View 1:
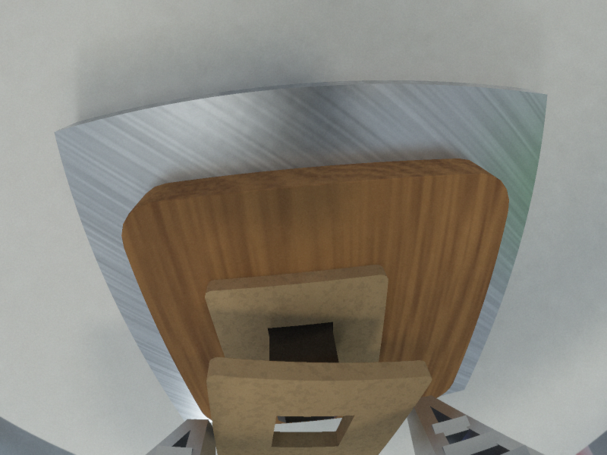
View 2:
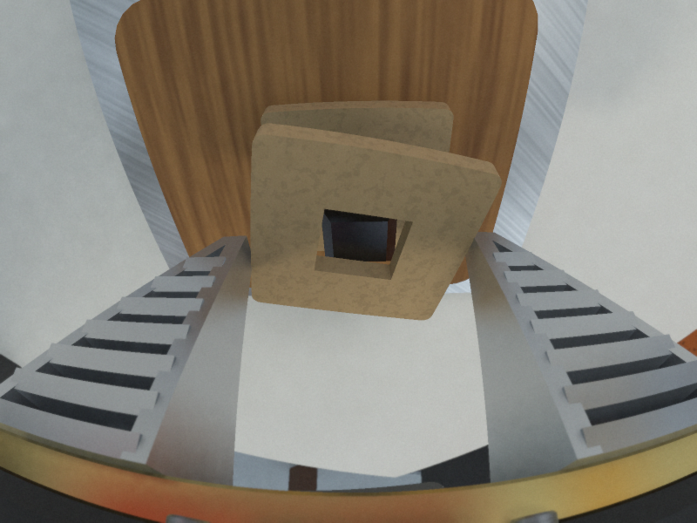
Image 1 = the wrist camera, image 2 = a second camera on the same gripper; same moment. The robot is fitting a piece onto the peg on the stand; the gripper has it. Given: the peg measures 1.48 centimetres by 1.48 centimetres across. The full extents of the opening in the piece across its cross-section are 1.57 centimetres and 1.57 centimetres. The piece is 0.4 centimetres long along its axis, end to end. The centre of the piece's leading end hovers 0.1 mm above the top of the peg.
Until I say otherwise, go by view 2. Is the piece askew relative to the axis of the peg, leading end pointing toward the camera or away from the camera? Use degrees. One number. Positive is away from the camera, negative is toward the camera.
0

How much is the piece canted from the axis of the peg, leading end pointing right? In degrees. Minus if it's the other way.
0

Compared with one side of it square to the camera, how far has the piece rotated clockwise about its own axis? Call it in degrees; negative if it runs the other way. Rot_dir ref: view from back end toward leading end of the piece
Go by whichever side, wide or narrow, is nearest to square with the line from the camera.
12

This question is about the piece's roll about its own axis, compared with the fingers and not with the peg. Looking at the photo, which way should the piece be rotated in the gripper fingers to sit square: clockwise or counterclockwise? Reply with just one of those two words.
counterclockwise

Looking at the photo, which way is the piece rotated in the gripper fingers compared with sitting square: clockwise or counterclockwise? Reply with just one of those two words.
clockwise

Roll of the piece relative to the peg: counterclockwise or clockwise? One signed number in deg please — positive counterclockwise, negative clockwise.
-12

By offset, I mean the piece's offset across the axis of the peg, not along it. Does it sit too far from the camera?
No.

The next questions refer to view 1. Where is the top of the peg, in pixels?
(308, 410)

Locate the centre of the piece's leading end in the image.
(308, 416)

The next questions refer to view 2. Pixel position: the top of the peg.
(359, 242)

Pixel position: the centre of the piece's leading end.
(360, 232)

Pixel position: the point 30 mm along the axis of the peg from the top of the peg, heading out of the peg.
(361, 381)

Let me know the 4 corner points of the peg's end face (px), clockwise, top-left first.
(330, 222), (387, 221), (385, 261), (334, 262)

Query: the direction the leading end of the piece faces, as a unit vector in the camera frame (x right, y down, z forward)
[0.01, -0.72, 0.69]

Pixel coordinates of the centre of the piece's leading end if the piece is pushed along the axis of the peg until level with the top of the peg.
(360, 231)

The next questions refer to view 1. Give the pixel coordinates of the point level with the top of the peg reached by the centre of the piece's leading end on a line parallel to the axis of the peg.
(308, 416)
